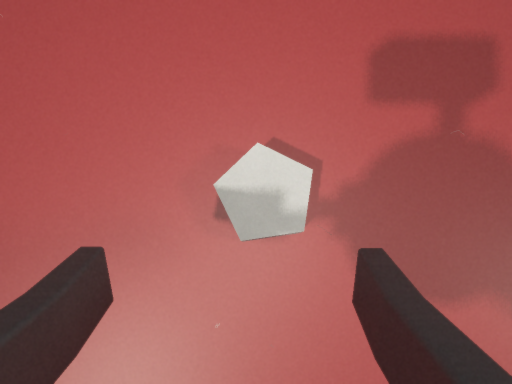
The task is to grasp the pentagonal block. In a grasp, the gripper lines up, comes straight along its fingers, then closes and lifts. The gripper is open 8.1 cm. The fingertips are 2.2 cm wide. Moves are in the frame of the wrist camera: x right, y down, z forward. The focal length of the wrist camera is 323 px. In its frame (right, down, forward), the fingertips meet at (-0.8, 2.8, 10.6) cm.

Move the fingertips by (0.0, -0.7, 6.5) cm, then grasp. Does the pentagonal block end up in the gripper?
Yes

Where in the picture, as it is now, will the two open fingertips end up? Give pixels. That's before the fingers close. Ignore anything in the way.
(164, 231) and (317, 232)

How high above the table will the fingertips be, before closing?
1.2 cm

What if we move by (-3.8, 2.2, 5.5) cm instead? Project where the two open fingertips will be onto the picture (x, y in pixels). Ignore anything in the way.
(84, 290) and (245, 291)

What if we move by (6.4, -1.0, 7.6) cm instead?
(283, 222) and (427, 223)

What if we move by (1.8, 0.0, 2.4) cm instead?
(180, 260) and (381, 261)

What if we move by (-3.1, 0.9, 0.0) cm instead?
(14, 303) and (258, 305)

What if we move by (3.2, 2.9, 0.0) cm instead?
(204, 363) and (451, 366)

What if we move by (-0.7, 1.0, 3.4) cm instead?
(128, 277) and (313, 278)

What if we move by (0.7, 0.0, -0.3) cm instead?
(126, 277) and (380, 279)
